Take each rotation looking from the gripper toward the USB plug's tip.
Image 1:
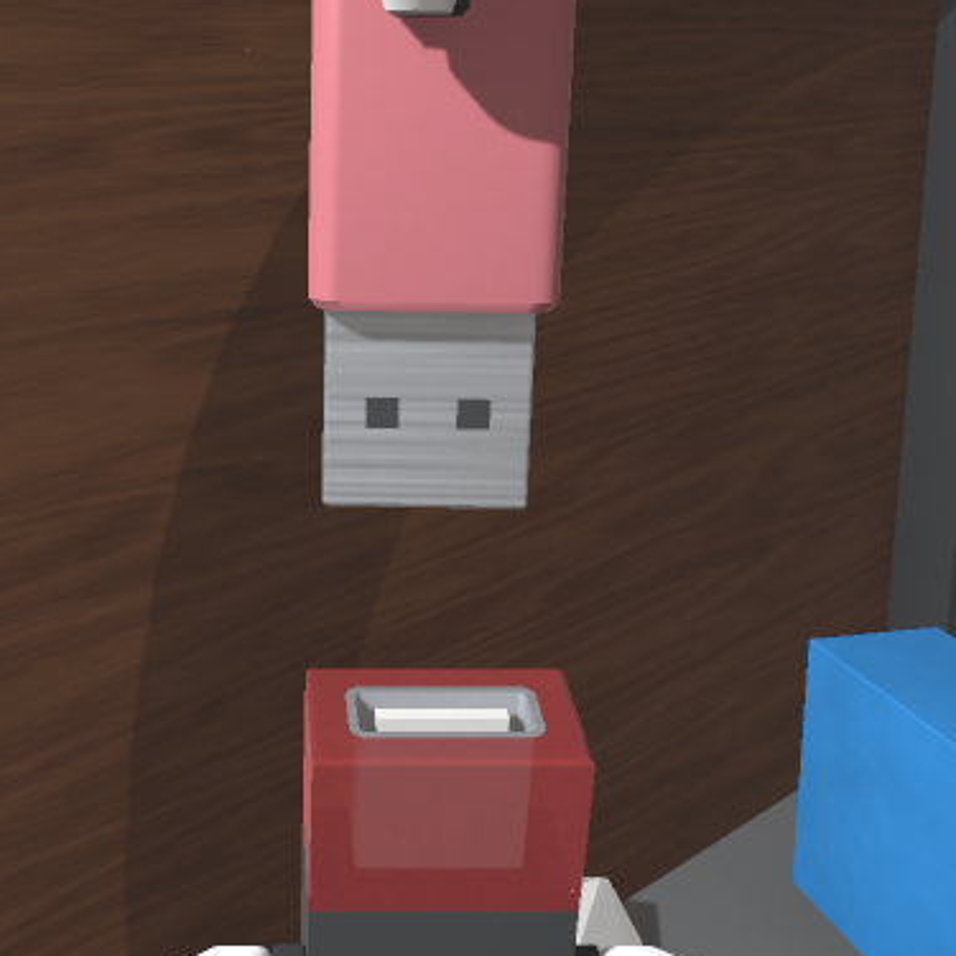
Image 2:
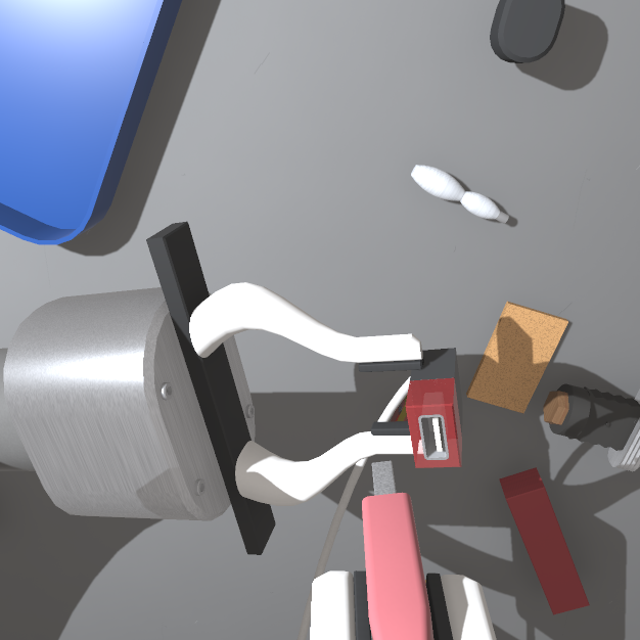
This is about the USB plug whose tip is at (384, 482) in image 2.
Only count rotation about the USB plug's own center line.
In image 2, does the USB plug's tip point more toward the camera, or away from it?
Away
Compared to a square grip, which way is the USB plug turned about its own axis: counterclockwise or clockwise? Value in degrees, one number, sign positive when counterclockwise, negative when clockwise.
10
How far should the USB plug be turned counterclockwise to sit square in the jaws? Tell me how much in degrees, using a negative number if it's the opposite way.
-10
